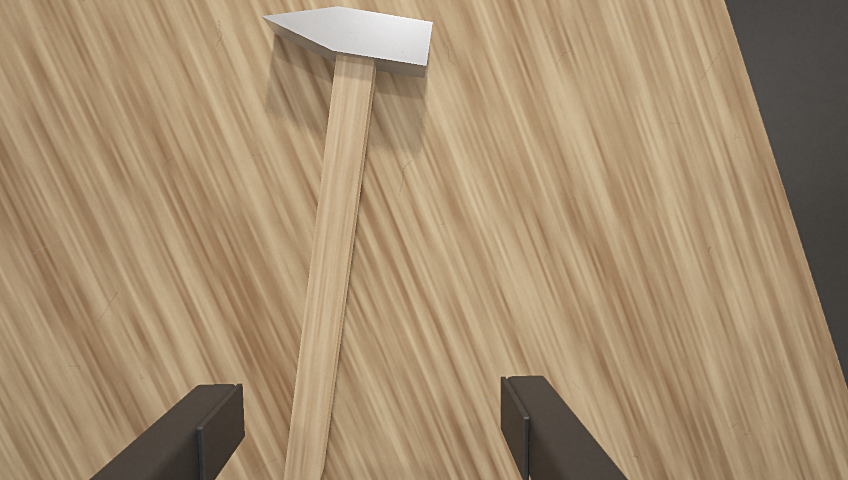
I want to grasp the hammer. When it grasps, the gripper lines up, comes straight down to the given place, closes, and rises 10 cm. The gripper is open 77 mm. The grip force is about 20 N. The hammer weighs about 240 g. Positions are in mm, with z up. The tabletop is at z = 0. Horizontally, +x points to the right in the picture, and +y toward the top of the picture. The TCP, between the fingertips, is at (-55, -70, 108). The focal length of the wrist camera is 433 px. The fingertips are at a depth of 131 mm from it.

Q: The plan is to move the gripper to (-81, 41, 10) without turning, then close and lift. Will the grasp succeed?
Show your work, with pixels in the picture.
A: Open fingertips: (256, 104) and (410, 104)
Their height above the table: 10 mm
Way in: clear.
The fingers overlap it by 5 mm from their tips.
Width at the pads: 21 mm
Once gripped, the pads press on it head-on.
Weight: about 240 g
Center of mass: (359, 79), 12 mm horizontally from the middle of where it's gripped
The pads can hold that.
Answer: Yes

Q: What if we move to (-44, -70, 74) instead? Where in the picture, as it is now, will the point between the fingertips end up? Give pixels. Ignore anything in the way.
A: (408, 365)

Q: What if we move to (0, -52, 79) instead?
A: (528, 320)

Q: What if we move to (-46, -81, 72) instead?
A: (403, 390)

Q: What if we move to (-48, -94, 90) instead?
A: (398, 447)

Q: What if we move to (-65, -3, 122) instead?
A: (330, 180)

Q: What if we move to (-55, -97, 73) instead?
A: (381, 431)
